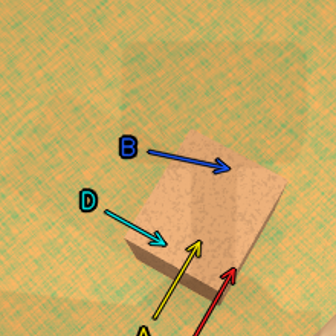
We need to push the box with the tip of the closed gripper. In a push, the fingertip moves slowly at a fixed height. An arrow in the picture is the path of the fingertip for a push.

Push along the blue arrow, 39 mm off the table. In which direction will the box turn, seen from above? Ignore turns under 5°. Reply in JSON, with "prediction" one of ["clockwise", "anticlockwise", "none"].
{"prediction": "clockwise"}
